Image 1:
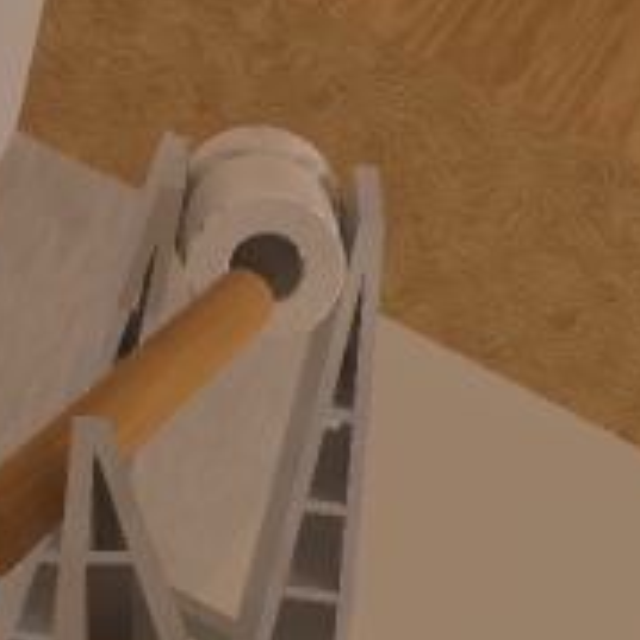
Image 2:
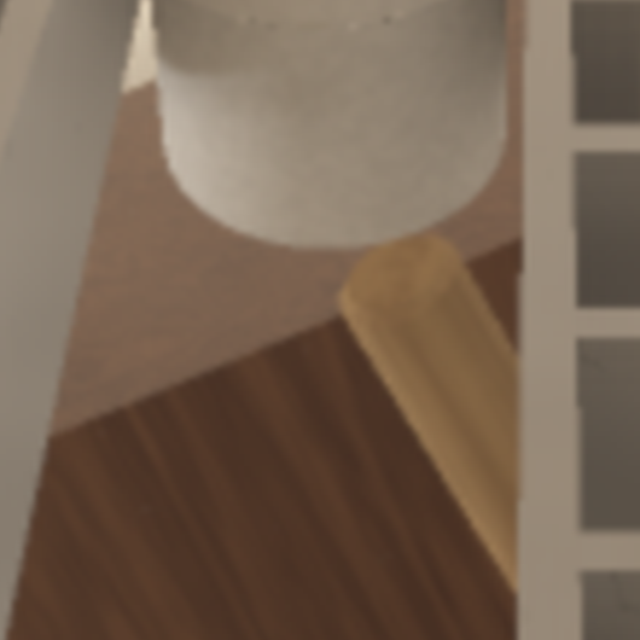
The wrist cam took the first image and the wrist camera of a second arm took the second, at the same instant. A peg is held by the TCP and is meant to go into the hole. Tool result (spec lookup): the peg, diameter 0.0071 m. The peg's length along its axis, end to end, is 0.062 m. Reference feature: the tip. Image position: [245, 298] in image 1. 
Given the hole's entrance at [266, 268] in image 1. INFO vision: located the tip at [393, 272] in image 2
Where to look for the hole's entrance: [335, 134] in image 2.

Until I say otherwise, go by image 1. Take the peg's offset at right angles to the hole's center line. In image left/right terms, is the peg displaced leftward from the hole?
Yes

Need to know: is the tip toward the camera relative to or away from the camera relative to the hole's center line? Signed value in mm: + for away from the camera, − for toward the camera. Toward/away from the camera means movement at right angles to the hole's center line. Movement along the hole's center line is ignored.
-0.6
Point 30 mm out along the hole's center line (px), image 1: [283, 369]
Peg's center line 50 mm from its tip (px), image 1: [41, 483]
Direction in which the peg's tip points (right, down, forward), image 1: [0.38, -0.34, 0.86]
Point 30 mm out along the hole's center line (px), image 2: [357, 505]
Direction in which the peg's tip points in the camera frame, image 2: [-0.39, -0.82, -0.43]
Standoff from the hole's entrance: 9.9 mm
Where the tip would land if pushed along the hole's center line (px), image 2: [388, 139]
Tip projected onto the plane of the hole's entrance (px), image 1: [241, 267]

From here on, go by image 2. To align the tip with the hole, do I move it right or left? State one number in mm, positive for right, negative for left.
-2.8
